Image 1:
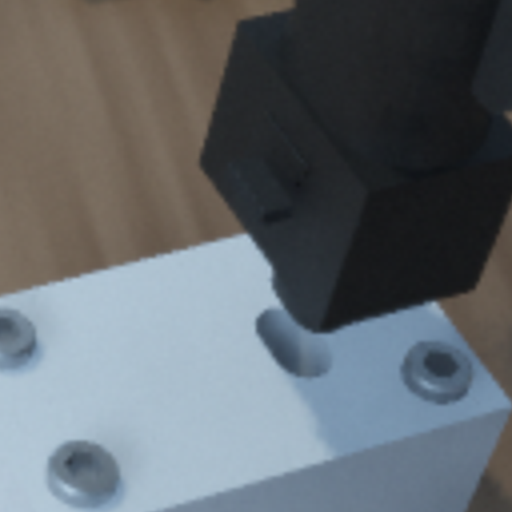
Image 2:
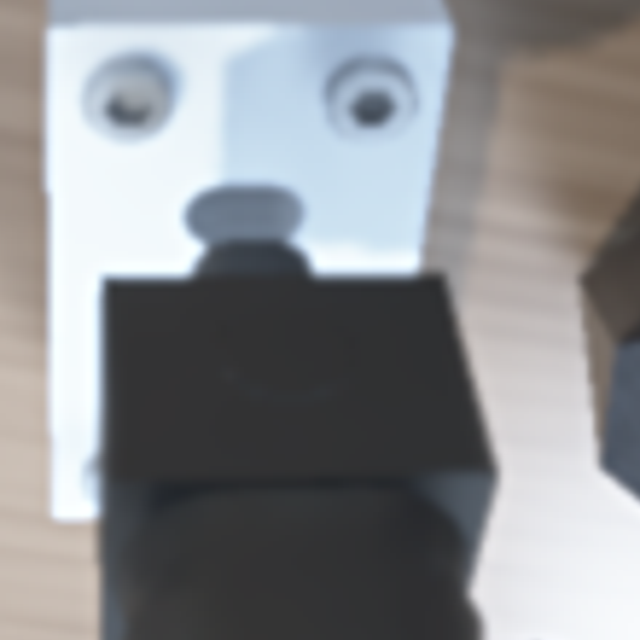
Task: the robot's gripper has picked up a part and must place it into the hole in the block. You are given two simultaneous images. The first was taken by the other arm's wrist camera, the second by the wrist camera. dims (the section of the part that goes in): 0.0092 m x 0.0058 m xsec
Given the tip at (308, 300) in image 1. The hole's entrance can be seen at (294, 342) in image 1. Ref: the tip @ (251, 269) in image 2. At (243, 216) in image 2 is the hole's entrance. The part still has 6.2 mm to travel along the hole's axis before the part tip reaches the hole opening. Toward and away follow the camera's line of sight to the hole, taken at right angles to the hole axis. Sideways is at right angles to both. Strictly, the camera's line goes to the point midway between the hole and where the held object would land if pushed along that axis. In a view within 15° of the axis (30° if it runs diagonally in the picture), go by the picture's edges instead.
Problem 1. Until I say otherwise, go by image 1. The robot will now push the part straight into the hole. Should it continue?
Yes. It's lined up and straight, so guide it straight in.
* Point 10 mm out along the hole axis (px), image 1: (317, 273)
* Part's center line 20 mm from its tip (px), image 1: (359, 153)
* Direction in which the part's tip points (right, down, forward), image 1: [-0.09, 0.70, 0.71]
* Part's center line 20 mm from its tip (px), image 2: (278, 470)
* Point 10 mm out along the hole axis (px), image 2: (255, 302)
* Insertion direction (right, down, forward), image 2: [0.00, -0.56, 0.83]
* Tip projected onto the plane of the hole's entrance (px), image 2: (243, 216)
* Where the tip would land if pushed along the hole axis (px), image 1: (294, 342)
